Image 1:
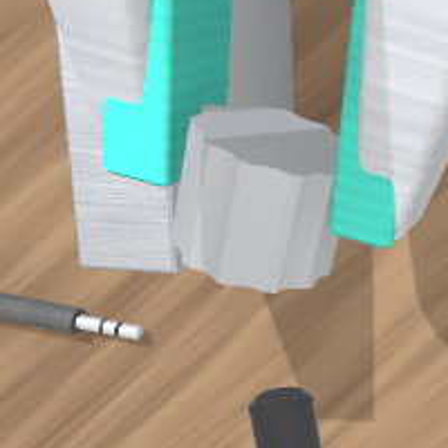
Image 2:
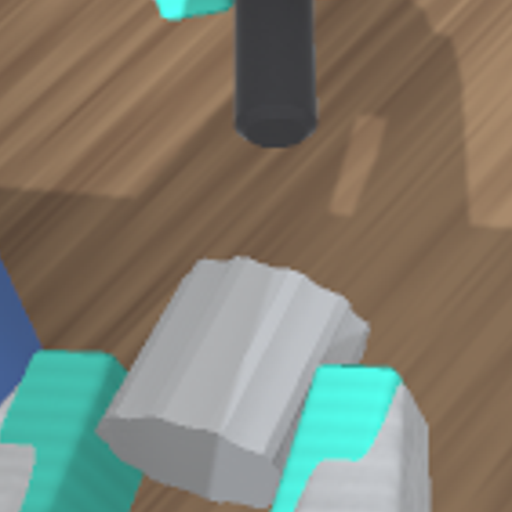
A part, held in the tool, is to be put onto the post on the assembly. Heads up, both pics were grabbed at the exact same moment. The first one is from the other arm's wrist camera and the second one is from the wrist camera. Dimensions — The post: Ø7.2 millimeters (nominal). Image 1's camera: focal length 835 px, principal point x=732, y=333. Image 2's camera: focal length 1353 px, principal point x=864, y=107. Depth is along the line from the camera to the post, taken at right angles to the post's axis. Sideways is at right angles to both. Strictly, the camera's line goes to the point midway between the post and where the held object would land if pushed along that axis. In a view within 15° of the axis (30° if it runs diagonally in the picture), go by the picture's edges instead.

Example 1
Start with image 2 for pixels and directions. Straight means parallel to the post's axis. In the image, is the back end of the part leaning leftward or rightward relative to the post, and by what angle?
Leftward, 25°
